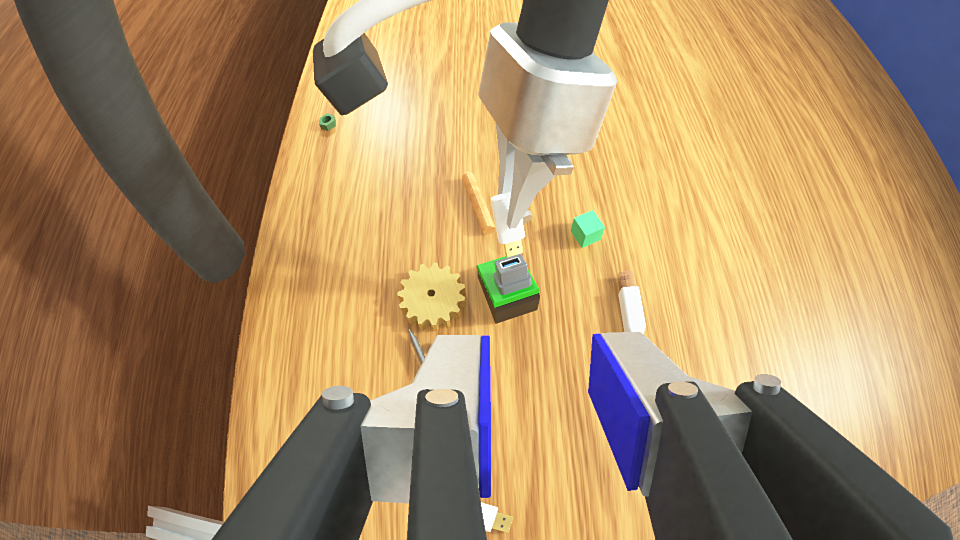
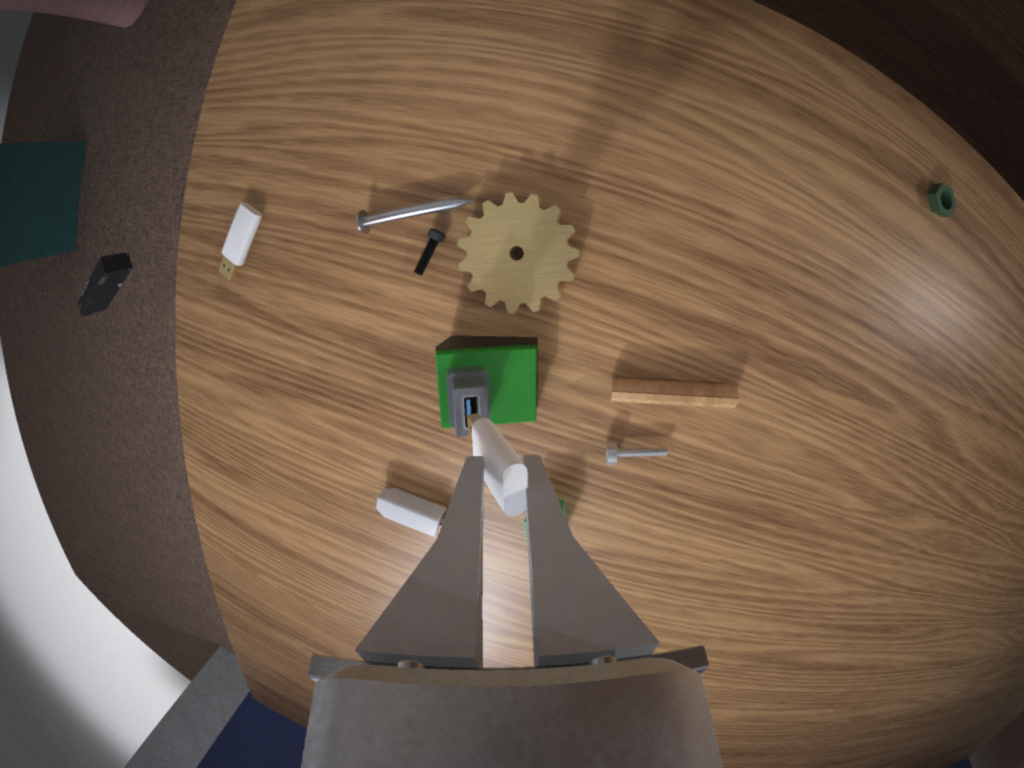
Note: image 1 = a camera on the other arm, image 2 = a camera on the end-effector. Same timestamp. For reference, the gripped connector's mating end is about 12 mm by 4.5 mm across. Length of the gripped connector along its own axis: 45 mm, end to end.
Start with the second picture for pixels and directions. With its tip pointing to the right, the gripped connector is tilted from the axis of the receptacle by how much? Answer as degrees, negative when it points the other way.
-10
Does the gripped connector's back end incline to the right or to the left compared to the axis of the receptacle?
right
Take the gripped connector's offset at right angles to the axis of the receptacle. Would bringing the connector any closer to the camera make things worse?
No
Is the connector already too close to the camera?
No
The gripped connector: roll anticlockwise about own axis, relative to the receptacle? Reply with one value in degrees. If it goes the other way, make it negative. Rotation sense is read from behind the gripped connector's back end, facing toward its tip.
0
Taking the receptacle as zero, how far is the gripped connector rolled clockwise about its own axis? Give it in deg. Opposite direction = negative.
0
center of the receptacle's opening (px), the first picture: (510, 262)
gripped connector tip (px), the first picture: (514, 253)
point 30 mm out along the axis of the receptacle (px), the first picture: (506, 230)
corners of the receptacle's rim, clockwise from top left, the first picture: (500, 263), (517, 257), (520, 262), (503, 267)
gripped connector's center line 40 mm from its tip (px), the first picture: (505, 202)
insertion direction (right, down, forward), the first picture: [0.13, 0.72, 0.68]
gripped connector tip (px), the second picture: (473, 428)
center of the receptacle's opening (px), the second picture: (471, 412)
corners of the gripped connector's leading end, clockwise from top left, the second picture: (467, 414), (478, 412), (480, 441), (468, 443)
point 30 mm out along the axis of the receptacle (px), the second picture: (478, 447)
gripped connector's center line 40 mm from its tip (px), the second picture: (509, 481)
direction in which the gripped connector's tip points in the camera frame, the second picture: [-0.34, -0.30, 0.89]
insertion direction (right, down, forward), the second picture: [-0.16, -0.32, 0.93]
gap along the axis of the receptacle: 7.0 mm
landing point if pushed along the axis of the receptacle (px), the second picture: (472, 421)
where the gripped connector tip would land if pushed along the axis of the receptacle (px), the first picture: (515, 261)
